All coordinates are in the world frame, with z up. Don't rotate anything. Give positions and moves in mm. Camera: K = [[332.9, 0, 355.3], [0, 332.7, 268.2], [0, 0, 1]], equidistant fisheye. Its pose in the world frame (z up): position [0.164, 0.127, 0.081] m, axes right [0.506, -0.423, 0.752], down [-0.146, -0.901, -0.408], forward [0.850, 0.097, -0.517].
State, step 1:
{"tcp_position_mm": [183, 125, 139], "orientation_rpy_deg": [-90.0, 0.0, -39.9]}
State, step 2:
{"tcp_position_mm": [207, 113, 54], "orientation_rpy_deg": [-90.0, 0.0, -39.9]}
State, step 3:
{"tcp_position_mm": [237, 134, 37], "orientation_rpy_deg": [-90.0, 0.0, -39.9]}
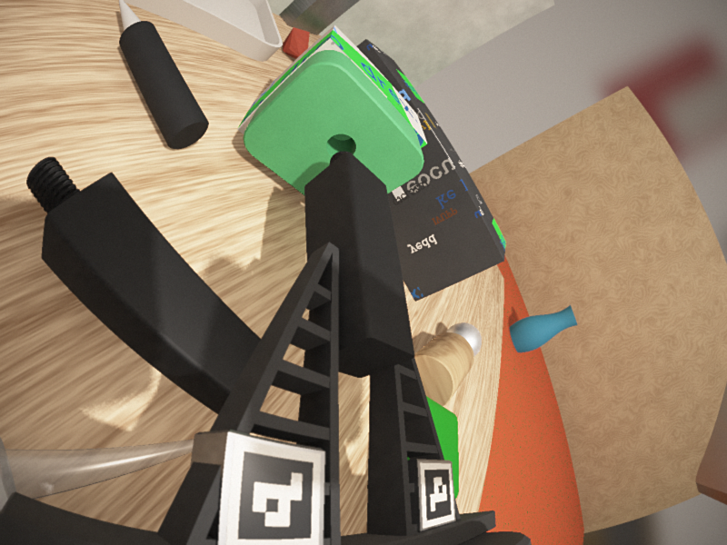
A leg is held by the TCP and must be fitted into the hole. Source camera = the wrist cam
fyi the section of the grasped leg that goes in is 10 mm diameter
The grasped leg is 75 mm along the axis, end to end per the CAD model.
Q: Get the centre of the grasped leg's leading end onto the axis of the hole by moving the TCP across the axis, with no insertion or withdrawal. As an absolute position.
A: [235, 135, 38]
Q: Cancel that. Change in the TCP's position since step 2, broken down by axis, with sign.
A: [30, 21, -17]
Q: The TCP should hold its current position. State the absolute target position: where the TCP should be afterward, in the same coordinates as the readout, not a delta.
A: [237, 134, 37]
